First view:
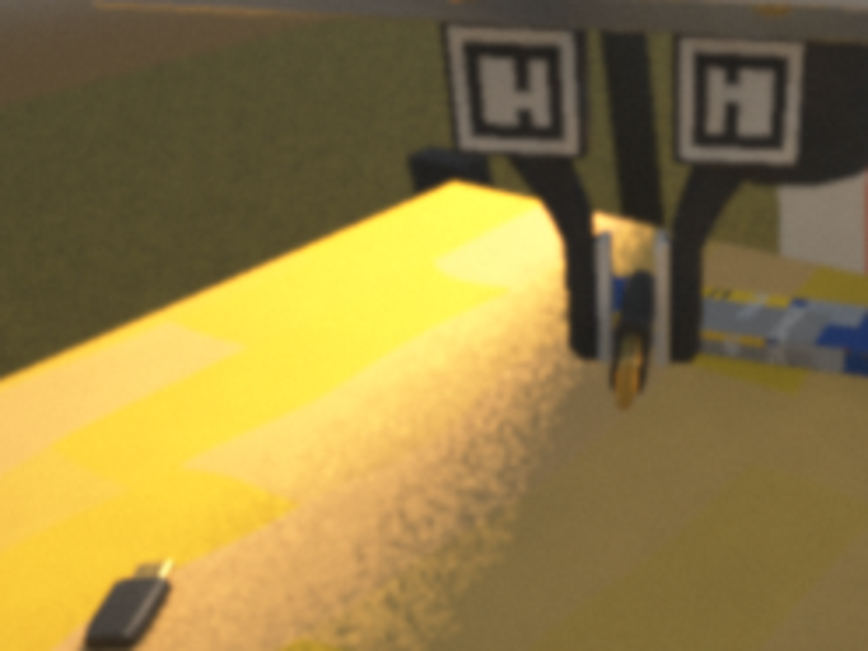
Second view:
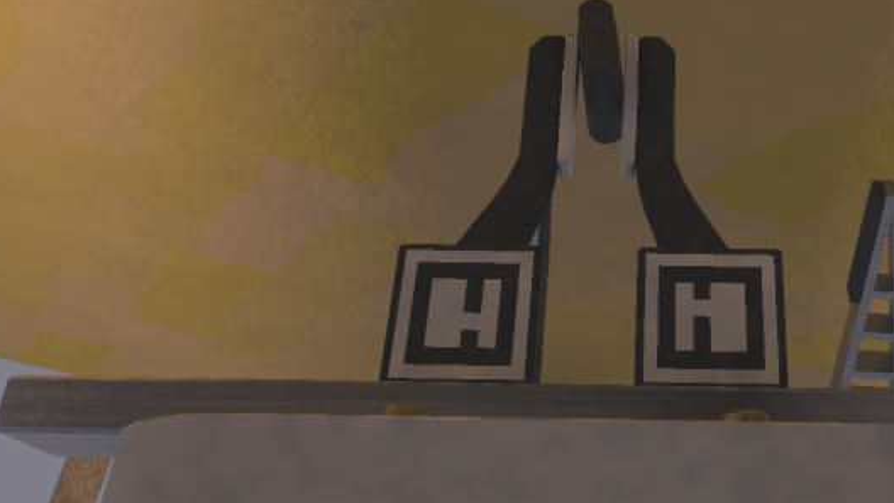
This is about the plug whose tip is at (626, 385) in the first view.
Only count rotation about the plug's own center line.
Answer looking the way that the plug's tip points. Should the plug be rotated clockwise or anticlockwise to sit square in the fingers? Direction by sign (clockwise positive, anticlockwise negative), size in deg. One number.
8
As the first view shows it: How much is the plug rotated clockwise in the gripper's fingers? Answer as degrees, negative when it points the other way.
8
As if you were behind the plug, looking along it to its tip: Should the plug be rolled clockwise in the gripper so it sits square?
yes
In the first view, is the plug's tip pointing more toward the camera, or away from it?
toward
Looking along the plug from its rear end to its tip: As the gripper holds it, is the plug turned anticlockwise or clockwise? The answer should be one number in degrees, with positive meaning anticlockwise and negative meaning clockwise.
8
